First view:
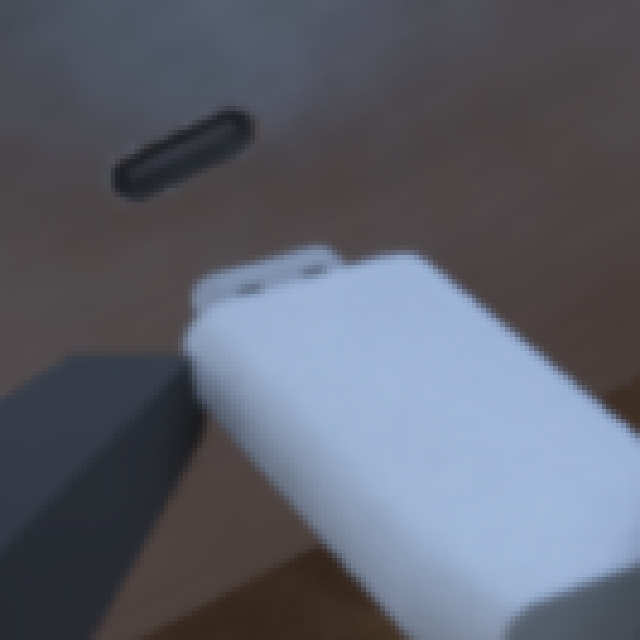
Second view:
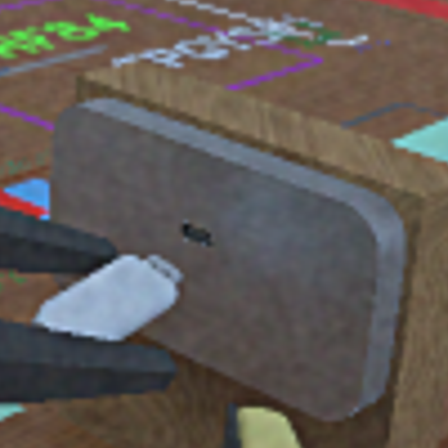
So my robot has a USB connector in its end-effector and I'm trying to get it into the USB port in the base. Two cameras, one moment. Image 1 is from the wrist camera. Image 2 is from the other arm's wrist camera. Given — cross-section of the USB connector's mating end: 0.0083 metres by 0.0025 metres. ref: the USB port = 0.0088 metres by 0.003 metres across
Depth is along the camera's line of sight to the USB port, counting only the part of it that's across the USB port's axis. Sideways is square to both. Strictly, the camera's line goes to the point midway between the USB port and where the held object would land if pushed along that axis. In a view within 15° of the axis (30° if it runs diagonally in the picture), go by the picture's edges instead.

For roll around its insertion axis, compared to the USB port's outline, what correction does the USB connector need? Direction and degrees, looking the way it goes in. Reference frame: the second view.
Counterclockwise 19°
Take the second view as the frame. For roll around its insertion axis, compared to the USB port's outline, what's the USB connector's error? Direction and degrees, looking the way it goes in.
Clockwise 19°
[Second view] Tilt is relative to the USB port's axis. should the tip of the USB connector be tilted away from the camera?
no
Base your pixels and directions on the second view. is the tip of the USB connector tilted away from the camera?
yes
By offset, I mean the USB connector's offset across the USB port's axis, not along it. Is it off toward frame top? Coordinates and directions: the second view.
No
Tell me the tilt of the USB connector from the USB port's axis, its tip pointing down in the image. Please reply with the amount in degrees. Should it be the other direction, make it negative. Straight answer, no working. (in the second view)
-7
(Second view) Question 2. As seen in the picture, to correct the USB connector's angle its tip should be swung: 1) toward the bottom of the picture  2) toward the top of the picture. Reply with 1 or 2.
1
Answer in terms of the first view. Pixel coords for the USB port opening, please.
(183, 155)
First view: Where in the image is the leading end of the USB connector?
(263, 280)
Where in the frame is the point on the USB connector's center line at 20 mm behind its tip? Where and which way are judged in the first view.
(412, 422)
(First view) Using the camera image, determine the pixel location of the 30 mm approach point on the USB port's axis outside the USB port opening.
(278, 405)
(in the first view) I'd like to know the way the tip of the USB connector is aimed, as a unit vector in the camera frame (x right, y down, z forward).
[-0.57, -0.33, 0.75]
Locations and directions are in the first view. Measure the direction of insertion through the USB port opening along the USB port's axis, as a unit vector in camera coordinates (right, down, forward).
[-0.40, -0.42, 0.82]
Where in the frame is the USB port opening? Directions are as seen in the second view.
(197, 235)
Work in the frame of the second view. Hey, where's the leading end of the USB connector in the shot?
(166, 268)
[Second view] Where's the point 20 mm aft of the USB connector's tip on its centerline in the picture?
(113, 302)
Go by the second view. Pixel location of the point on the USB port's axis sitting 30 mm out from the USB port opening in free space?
(95, 273)
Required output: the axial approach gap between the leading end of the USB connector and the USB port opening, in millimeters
10.3
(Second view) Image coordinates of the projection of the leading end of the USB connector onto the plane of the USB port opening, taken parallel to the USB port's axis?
(199, 255)
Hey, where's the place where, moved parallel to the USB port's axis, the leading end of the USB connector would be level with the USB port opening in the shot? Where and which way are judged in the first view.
(232, 203)
